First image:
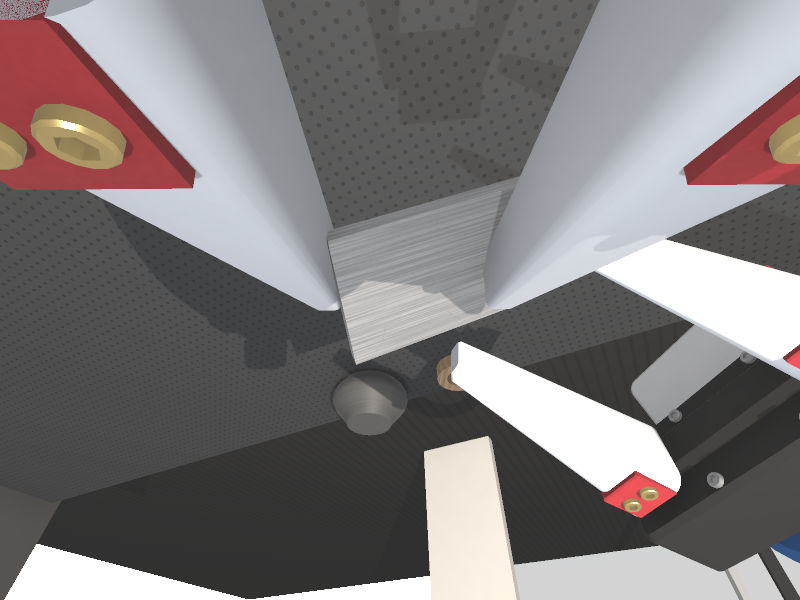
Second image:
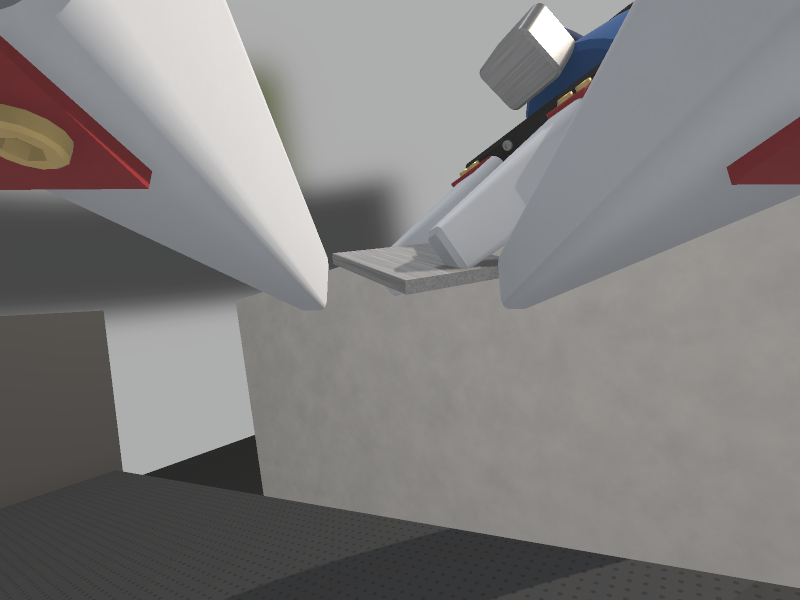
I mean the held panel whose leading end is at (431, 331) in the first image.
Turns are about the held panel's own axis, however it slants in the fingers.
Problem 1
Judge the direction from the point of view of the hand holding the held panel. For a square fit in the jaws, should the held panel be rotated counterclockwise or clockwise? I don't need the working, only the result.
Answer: Clockwise
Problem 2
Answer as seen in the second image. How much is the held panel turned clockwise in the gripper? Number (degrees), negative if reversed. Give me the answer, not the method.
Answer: 22
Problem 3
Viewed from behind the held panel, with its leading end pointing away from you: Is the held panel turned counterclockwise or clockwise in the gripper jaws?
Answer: Counterclockwise
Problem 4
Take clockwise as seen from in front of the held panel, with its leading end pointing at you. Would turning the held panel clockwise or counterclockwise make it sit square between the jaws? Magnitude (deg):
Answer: 22 deg counterclockwise
